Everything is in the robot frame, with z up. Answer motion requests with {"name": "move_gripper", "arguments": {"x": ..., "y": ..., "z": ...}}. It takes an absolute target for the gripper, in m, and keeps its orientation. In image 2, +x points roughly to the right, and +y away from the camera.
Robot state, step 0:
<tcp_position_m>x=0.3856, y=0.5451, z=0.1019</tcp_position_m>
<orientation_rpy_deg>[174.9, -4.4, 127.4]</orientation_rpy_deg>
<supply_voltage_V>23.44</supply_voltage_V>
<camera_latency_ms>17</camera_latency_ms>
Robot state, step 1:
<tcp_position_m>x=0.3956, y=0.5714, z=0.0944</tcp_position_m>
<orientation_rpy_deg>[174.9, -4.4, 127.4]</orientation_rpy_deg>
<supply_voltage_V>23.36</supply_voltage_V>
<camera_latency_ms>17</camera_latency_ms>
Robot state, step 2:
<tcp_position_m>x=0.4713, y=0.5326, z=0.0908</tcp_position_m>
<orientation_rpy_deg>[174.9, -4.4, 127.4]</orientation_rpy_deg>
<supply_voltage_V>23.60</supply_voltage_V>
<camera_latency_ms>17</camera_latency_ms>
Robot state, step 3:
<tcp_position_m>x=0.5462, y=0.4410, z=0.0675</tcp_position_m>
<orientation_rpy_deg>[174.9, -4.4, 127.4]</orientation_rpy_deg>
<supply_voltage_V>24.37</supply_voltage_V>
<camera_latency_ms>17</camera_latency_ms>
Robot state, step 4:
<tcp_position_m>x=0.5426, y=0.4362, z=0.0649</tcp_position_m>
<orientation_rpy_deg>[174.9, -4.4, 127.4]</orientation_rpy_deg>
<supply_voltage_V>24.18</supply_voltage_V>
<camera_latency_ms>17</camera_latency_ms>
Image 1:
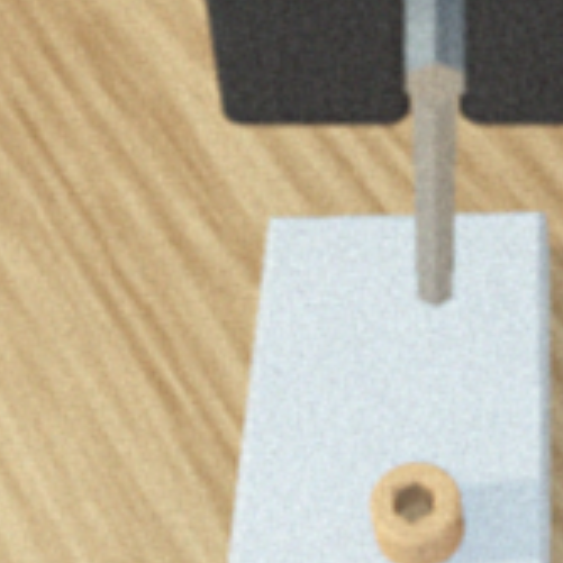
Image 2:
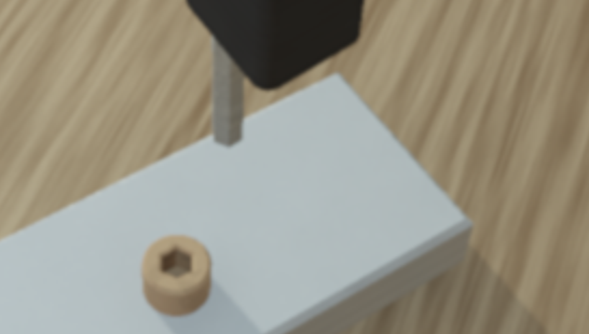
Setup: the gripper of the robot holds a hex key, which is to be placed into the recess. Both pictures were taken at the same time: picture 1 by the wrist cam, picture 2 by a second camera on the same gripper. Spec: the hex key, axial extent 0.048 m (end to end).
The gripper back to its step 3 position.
{"name": "move_gripper", "arguments": {"x": 0.5462, "y": 0.4410, "z": 0.0675}}

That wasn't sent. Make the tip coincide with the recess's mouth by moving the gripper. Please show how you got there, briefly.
Now at x=0.5426, y=0.4362, z=0.0649
Move by x=-0.0046, y=0.0008, z=-0.0237
x: 0.5426 - 0.0046 = 0.5380
y: 0.4362 + 0.0008 = 0.4370
z: 0.0649 - 0.0237 = 0.0412
Answer: {"name": "move_gripper", "arguments": {"x": 0.5380, "y": 0.4370, "z": 0.0412}}

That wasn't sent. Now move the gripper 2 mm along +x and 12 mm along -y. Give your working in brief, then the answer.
Now at x=0.5426, y=0.4362, z=0.0649
Move by x=0.0020, y=-0.0120, z=0.0000
x: 0.5426 + 0.0020 = 0.5446
y: 0.4362 - 0.0120 = 0.4242
z: 0.0649 + 0.0000 = 0.0649
Answer: {"name": "move_gripper", "arguments": {"x": 0.5446, "y": 0.4242, "z": 0.0649}}
